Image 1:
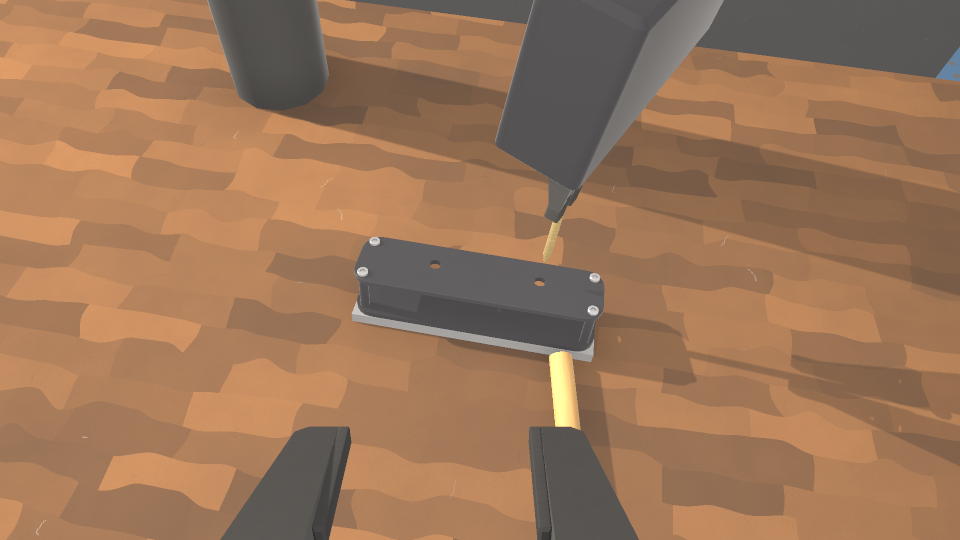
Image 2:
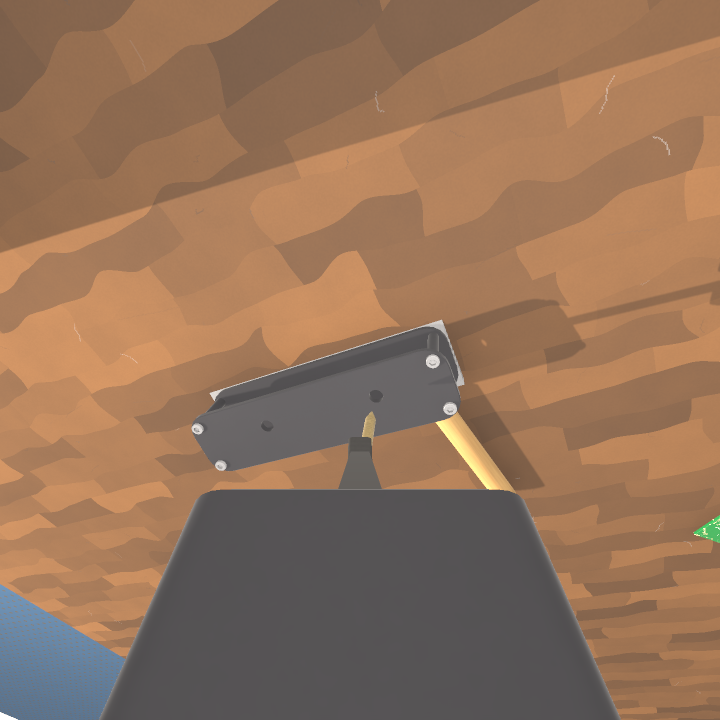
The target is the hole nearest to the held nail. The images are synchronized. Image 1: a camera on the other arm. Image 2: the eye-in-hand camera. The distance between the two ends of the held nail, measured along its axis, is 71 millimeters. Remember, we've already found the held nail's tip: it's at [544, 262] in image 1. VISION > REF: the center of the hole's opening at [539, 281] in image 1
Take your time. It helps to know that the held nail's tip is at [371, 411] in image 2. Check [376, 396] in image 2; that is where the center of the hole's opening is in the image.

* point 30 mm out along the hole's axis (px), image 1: [548, 240]
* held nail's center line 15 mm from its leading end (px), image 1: [551, 241]
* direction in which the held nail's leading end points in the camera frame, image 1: [-0.15, 0.69, 0.70]
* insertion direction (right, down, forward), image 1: [-0.07, 0.69, 0.72]
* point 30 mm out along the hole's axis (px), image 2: [365, 437]
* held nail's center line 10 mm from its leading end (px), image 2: [369, 425]
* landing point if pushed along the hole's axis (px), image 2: [376, 394]
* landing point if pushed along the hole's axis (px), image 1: [540, 280]
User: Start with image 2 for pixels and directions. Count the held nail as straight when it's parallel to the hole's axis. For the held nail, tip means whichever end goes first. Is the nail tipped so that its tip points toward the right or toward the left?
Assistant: Its tip points toward the left.
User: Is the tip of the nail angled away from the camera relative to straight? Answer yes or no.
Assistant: yes
